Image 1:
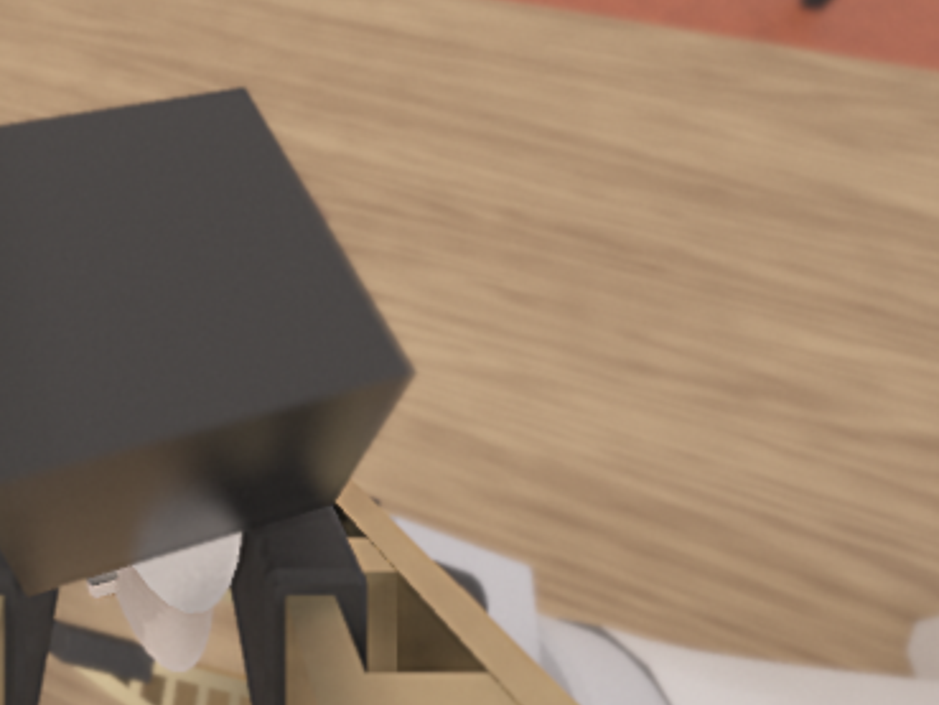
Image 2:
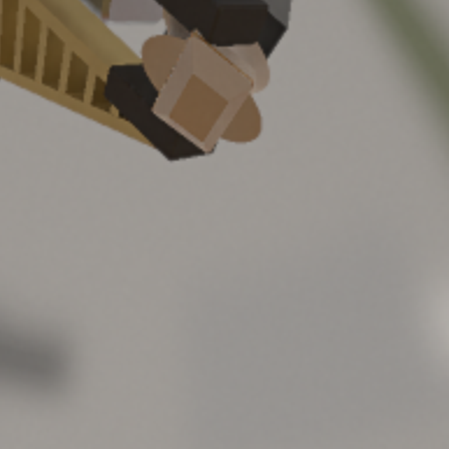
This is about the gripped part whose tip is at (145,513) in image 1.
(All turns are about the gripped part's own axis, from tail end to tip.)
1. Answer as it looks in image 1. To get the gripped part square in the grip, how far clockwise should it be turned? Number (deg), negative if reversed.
13.8

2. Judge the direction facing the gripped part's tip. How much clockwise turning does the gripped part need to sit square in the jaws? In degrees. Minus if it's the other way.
-13.8

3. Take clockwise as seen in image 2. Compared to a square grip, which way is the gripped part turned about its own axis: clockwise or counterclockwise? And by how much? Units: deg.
clockwise, 13.8°
